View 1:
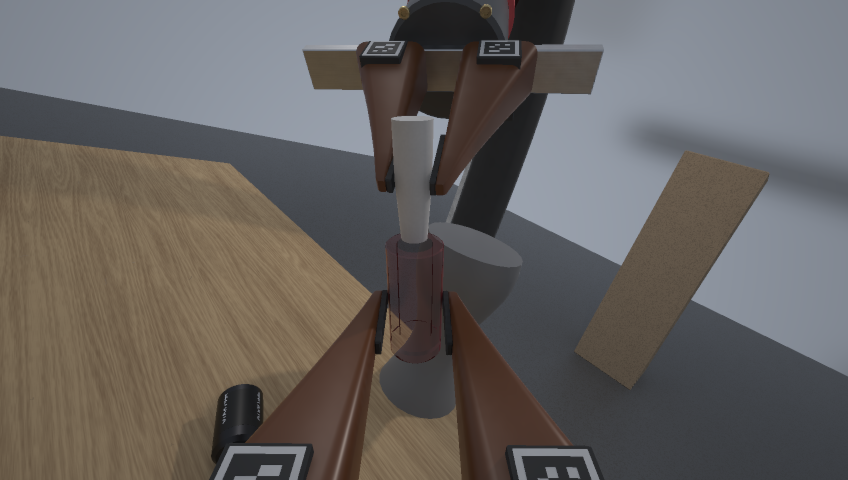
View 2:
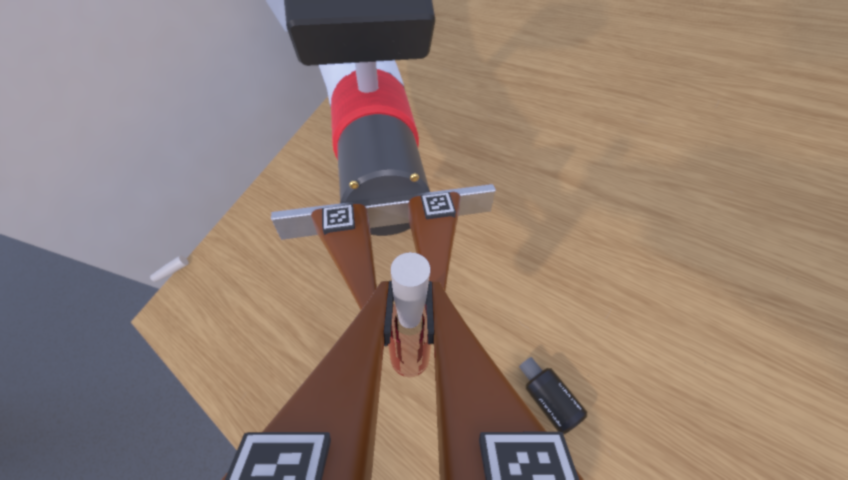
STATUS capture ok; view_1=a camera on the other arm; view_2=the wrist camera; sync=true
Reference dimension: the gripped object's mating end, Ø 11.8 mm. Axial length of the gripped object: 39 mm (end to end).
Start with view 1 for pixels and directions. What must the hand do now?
It's lined up and straight, so push it straight in.
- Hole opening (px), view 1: (414, 243)
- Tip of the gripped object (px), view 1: (414, 237)
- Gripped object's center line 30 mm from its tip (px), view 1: (412, 148)
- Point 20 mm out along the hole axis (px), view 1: (414, 187)
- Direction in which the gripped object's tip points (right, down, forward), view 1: [0.00, 0.90, 0.43]
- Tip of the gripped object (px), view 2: (409, 317)
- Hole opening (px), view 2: (409, 320)
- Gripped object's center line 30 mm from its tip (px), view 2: (410, 282)
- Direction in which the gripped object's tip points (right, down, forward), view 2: [-0.04, 0.58, 0.82]
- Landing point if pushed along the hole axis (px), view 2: (409, 320)
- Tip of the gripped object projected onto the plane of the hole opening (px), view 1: (414, 243)
